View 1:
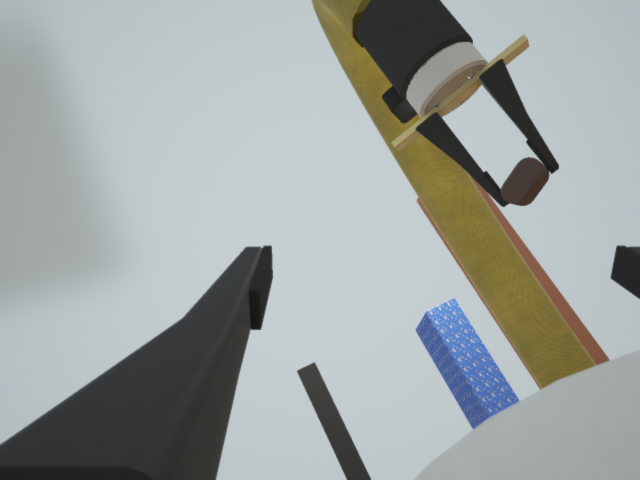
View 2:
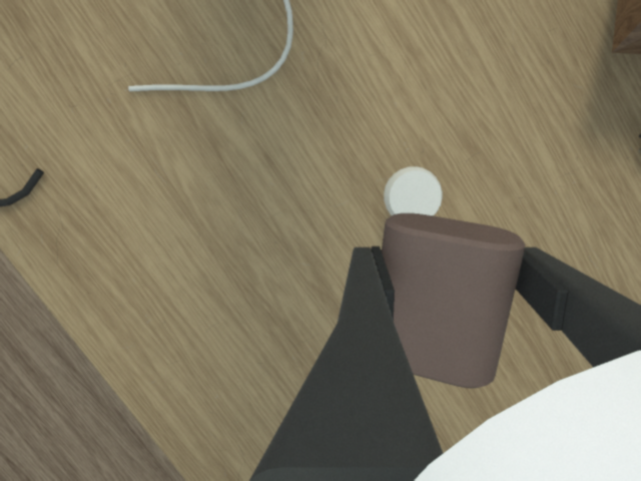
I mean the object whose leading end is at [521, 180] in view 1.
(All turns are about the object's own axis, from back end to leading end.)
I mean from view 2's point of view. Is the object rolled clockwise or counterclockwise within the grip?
clockwise

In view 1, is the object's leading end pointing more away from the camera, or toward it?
toward

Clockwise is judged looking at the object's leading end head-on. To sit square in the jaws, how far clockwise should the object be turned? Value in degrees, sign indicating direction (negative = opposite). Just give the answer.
20
